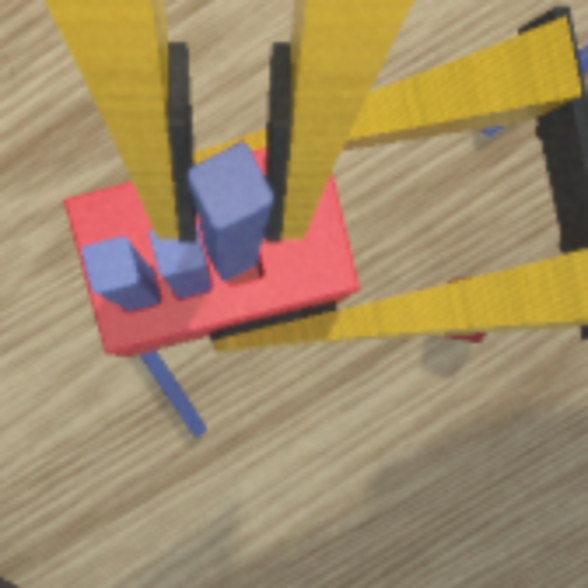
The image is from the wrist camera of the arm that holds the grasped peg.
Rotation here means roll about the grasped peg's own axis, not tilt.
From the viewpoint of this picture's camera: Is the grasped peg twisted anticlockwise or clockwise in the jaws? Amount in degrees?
Anticlockwise, 27 degrees
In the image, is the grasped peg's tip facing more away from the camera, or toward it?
Away
